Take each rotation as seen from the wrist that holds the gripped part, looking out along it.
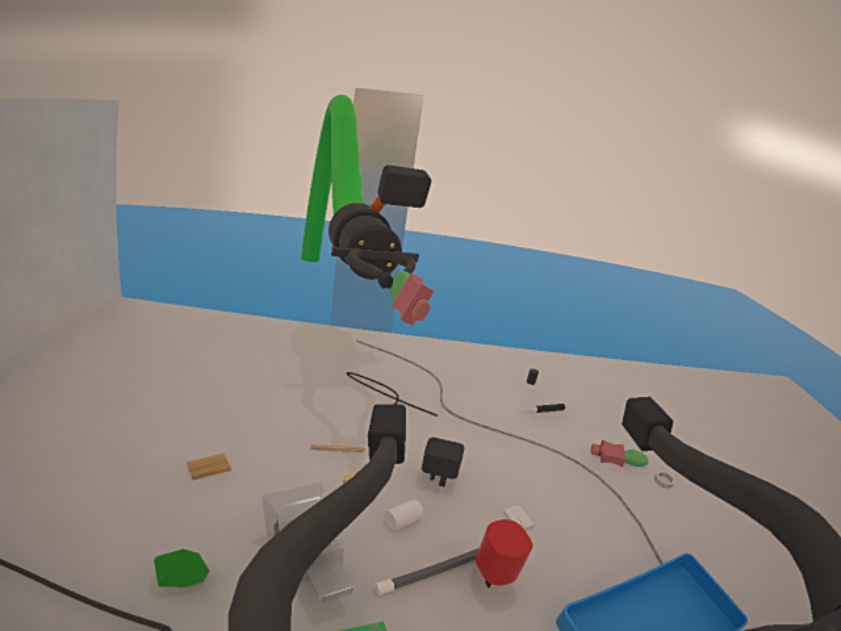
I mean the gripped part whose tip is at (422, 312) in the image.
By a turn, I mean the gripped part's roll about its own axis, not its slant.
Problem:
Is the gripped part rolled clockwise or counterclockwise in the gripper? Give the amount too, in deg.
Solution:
23° counterclockwise

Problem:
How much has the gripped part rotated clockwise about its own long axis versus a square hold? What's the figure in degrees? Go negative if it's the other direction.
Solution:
-23
